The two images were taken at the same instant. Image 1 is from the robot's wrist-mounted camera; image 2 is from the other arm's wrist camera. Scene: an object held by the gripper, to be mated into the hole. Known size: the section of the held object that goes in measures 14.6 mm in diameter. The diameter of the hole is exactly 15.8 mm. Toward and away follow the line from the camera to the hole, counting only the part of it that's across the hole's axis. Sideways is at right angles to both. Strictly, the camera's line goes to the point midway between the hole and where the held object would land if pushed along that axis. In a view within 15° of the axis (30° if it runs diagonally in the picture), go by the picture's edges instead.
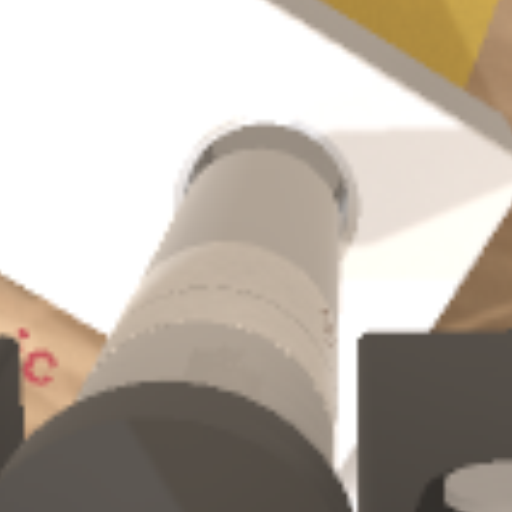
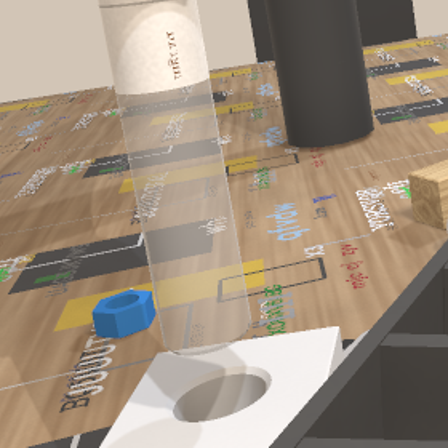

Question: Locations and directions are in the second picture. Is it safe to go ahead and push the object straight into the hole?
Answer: Yes. It's lined up and straight, so slide it straight in.
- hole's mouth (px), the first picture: (265, 207)
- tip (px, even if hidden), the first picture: (260, 228)
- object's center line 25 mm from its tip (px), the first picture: (244, 286)
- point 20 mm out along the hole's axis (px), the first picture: (254, 247)
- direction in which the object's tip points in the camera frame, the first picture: [0.00, -0.24, 0.97]
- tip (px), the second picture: (209, 336)
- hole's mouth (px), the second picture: (219, 392)
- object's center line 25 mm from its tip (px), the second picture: (184, 199)
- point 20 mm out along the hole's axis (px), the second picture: (200, 285)
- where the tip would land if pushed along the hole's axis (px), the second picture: (219, 392)
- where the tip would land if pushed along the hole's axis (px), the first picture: (265, 207)
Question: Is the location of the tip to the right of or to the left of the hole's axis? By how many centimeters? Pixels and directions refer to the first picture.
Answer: 0.00 cm
